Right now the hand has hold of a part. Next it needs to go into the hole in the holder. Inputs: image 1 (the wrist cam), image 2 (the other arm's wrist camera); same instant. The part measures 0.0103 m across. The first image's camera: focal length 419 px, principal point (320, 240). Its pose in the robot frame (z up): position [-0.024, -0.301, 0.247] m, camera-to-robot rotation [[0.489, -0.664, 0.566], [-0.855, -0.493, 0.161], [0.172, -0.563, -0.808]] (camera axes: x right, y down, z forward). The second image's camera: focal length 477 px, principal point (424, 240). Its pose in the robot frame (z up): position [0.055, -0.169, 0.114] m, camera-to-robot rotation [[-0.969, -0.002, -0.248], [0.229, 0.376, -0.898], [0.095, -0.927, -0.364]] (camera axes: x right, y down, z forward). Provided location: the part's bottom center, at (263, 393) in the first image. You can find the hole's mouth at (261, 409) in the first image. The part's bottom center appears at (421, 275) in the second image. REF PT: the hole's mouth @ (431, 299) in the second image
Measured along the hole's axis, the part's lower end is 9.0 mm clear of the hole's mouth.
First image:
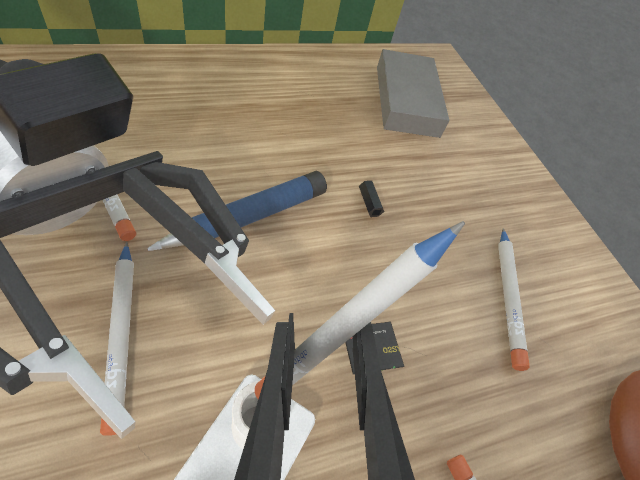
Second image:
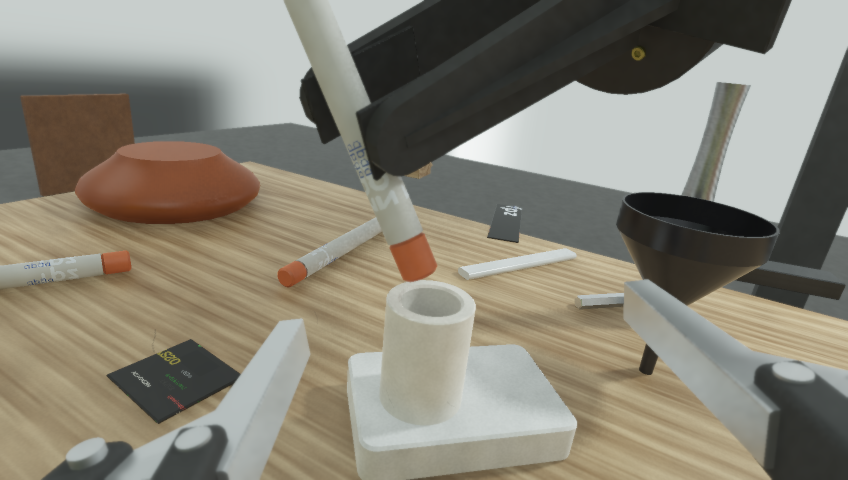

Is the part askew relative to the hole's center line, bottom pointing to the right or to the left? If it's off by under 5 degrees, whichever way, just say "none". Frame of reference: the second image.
Right

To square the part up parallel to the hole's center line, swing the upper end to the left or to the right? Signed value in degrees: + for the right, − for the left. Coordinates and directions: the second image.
28

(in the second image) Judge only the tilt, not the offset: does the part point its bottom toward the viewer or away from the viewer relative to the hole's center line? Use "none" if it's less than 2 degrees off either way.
Toward

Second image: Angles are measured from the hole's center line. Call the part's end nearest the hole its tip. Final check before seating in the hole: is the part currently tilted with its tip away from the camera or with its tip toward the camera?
It is tilted with its tip 9° toward the camera.

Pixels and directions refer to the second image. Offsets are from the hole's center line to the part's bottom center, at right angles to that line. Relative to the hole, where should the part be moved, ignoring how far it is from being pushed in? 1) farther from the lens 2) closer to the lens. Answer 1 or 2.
1
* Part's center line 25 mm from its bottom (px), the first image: (295, 366)
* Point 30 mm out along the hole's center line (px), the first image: (265, 391)
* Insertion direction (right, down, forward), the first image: [-0.17, 0.56, 0.81]
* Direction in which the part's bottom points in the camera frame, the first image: [-0.58, 0.63, 0.52]
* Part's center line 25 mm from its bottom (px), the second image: (386, 191)
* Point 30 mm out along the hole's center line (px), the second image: (442, 200)
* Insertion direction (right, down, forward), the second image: [-0.09, 0.93, 0.36]
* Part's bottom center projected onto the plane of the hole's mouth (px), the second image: (418, 304)
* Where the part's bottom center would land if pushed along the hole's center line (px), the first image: (262, 398)

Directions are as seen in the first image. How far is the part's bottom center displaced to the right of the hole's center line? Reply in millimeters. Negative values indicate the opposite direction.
0.1

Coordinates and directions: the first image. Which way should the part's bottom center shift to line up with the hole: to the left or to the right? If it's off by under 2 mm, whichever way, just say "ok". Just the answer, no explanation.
ok
